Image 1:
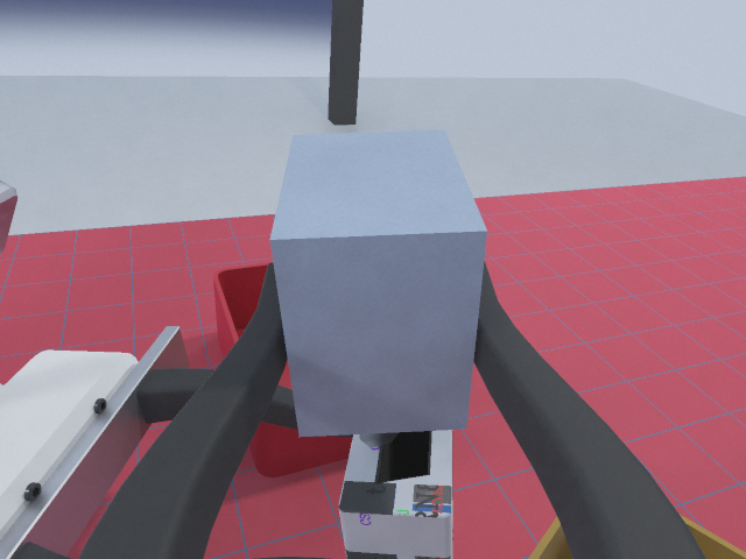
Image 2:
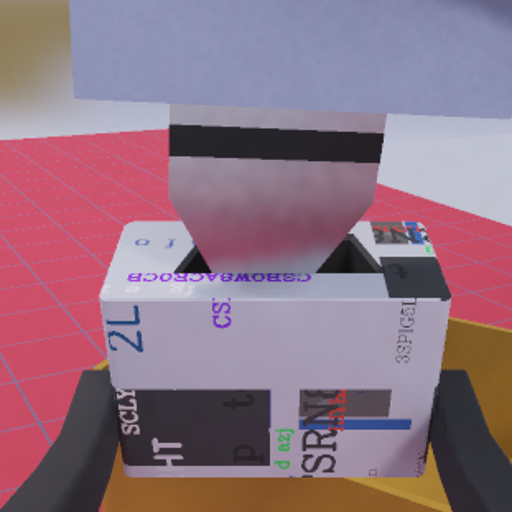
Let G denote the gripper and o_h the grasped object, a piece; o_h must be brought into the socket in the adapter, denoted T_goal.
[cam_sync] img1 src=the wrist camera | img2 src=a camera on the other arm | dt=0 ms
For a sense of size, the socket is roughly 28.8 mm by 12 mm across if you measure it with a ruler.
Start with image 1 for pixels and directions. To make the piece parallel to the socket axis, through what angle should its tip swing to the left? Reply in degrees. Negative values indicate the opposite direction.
-3
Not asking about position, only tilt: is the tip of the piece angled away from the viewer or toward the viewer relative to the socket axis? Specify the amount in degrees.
away, 5 deg
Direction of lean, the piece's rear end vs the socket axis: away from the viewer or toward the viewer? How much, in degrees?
toward, 5 deg
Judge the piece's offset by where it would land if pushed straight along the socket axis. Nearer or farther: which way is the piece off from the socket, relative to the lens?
Farther
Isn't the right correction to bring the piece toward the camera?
Yes
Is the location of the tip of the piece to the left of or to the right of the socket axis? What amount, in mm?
left, 6.8 mm
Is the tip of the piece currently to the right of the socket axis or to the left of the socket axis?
left
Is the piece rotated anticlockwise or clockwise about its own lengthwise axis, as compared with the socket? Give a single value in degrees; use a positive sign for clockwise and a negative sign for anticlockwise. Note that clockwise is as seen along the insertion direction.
-9
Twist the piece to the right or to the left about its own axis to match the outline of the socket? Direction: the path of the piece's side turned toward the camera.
left
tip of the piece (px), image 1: (379, 425)
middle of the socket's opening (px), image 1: (406, 438)
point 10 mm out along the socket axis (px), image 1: (404, 409)
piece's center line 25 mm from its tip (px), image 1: (377, 356)
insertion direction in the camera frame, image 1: [0.08, 0.87, 0.49]
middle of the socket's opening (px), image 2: (279, 252)
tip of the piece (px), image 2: (260, 265)
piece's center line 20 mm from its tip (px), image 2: (272, 119)
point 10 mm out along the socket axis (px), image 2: (279, 188)
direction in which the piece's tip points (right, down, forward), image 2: [-0.08, 0.85, 0.53]
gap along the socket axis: 1.5 mm
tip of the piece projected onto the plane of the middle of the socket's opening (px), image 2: (260, 275)
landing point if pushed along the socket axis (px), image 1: (380, 430)
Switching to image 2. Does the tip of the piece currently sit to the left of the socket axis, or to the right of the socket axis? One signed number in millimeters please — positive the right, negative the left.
-2.6
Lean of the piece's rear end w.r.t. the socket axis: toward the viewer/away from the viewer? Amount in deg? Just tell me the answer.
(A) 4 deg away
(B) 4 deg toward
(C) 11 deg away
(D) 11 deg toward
A
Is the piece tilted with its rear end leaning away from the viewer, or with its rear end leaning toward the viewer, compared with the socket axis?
away
